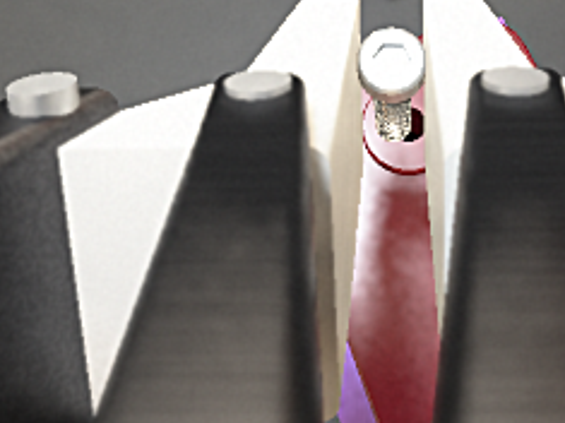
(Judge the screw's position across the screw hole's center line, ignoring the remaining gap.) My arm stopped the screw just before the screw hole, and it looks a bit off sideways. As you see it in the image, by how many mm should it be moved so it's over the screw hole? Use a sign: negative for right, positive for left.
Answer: -2.6 mm

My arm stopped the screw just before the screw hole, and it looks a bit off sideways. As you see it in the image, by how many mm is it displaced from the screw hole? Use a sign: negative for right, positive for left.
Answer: +2.6 mm

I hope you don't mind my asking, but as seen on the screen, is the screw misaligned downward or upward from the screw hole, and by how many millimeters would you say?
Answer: Downward, 6.9 mm

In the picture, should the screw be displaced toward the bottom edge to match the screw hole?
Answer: No
